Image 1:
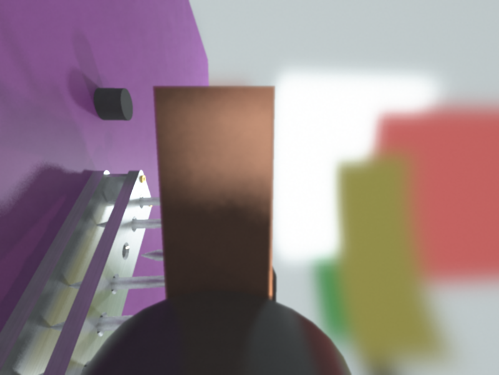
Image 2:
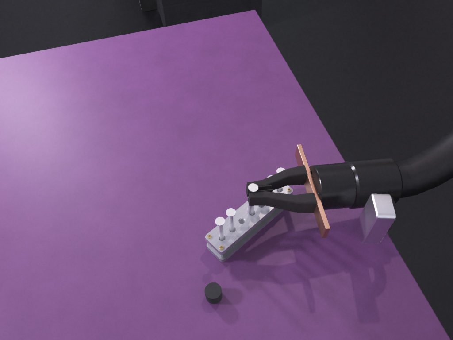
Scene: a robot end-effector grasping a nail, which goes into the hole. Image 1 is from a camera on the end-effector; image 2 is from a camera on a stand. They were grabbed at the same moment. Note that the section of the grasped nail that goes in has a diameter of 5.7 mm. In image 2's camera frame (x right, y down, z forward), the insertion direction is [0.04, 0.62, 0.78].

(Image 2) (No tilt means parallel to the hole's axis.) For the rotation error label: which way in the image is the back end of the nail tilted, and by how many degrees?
Right, 5.6°
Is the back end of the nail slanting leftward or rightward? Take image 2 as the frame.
It slants rightward.
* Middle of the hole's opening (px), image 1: (125, 251)
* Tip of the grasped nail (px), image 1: (141, 255)
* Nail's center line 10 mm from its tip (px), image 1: (160, 255)
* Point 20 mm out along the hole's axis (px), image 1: (162, 249)
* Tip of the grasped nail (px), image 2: (248, 216)
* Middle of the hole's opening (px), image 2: (242, 220)
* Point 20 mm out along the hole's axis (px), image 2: (241, 212)
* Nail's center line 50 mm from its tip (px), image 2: (252, 194)
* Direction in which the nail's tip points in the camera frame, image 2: [-0.05, 0.63, 0.77]
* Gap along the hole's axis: 11.5 mm
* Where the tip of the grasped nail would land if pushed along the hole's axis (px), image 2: (248, 220)
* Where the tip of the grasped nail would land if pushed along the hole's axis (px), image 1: (119, 256)
